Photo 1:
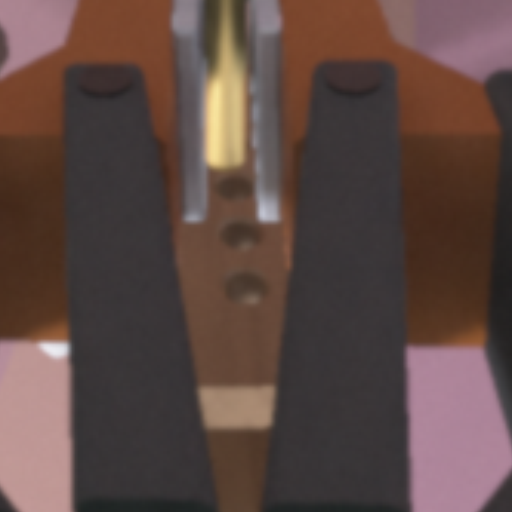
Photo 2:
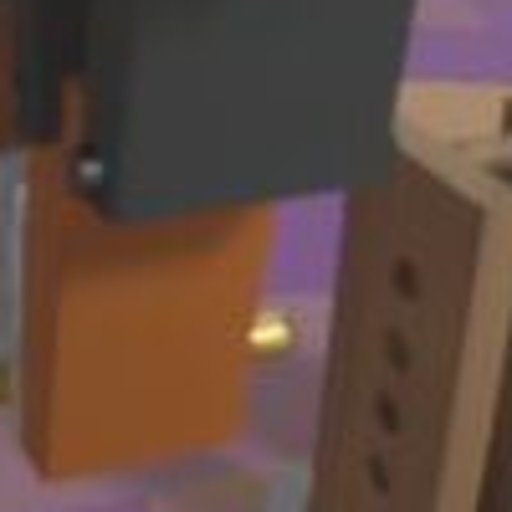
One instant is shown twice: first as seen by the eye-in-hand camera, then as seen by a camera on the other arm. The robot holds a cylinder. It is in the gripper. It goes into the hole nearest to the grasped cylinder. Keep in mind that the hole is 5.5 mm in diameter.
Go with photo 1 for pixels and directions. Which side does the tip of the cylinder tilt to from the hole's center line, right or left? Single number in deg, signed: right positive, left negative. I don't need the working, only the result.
-1
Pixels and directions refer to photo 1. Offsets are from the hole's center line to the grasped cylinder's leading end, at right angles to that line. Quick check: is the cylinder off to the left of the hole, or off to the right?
It's off to the left.
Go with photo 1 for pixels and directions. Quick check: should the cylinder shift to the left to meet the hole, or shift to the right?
It should shift to the right.
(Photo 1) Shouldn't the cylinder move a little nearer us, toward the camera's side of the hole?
Yes
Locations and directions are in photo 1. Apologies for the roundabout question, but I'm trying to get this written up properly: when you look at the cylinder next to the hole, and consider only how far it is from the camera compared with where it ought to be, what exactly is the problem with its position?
It's too far from the camera
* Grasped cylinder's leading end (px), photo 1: (225, 168)
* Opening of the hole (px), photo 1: (245, 284)
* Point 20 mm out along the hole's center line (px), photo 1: (245, 154)
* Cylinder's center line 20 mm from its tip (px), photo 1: (225, 27)
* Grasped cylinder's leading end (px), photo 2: (292, 330)
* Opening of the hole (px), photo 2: (404, 283)
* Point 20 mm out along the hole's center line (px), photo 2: (259, 312)
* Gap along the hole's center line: 17 mm
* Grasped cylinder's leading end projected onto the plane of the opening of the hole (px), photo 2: (412, 305)
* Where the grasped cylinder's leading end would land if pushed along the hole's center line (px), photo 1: (226, 275)
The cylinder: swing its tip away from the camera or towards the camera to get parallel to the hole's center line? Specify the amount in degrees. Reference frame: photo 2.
Away, 1 degree
